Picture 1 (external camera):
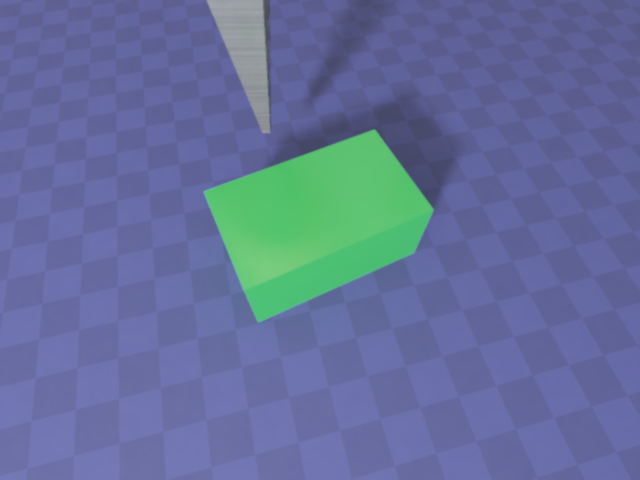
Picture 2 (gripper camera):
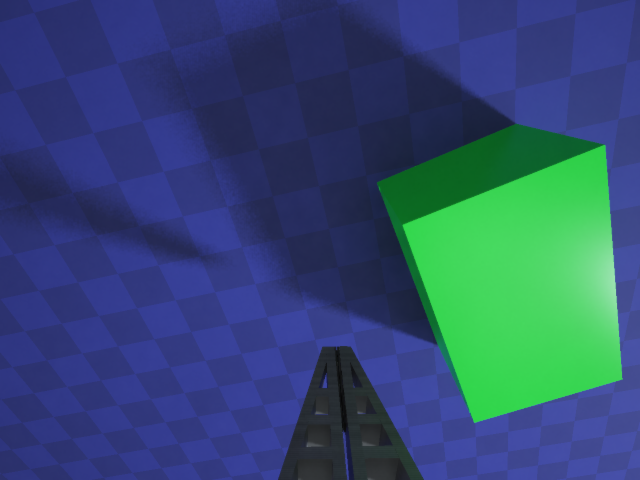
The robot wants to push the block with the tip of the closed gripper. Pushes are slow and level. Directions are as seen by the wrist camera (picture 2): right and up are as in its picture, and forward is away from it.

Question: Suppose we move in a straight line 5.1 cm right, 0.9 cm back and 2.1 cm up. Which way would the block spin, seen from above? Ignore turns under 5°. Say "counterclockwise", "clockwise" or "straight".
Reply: straight
